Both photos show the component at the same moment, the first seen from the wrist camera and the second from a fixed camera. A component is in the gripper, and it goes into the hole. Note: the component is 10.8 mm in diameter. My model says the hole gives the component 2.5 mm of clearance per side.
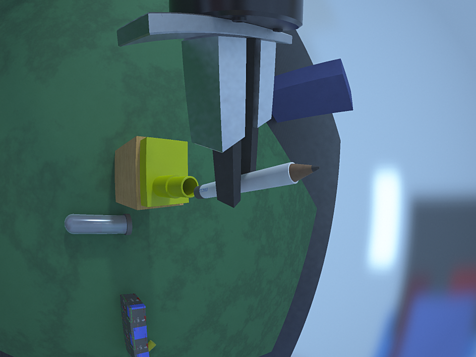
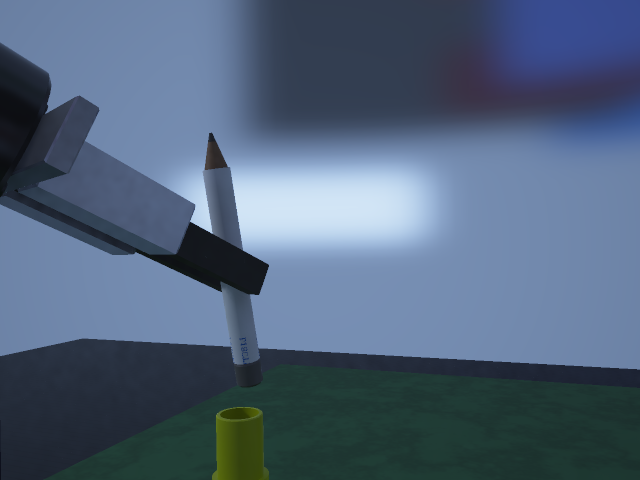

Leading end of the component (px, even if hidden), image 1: (198, 192)
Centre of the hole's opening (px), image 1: (190, 186)
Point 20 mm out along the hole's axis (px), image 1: (204, 187)
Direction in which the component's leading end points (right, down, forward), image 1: [-0.68, 0.16, 0.72]
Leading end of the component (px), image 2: (250, 383)
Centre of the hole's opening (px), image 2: (239, 413)
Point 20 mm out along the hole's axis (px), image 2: (238, 363)
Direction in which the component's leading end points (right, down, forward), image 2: [0.14, 0.98, 0.12]
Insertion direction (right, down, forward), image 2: [0.02, 1.00, -0.01]
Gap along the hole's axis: 11.8 mm
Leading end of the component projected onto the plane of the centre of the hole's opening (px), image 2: (250, 412)
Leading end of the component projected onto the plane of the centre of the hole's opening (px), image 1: (190, 192)
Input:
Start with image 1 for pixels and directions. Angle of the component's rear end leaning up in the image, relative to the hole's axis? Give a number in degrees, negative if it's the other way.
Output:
8
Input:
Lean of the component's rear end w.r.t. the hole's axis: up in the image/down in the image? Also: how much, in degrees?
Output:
Up, 8 deg
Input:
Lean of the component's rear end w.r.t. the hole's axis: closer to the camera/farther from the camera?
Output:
Closer
